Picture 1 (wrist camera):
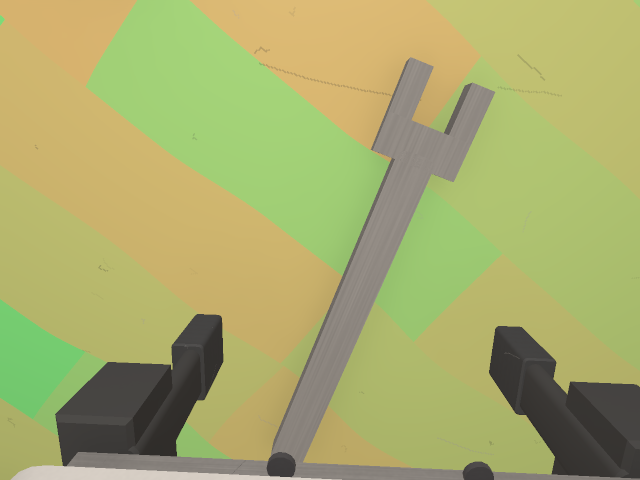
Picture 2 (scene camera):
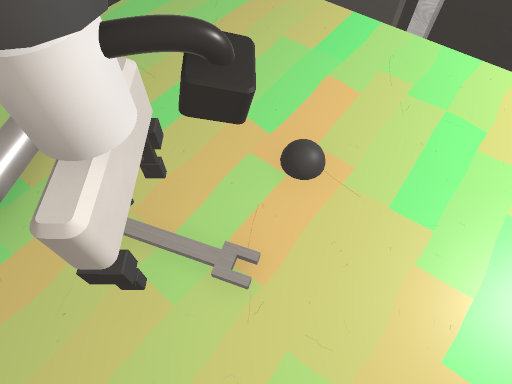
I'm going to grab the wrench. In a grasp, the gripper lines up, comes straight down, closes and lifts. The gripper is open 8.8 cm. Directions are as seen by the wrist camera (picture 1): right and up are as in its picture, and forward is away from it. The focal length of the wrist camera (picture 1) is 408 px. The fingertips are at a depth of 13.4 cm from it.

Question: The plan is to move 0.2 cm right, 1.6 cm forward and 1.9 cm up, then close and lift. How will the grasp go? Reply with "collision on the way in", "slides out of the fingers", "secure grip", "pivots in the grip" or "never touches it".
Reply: never touches it

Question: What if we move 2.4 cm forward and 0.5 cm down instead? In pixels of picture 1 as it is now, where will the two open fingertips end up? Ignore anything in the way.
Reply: [237, 336] and [465, 345]

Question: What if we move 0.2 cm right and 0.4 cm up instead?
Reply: [230, 328] and [499, 339]

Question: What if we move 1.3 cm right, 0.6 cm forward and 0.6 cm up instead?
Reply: [266, 318] and [523, 328]

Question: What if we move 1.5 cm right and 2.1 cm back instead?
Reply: [258, 357] and [577, 371]
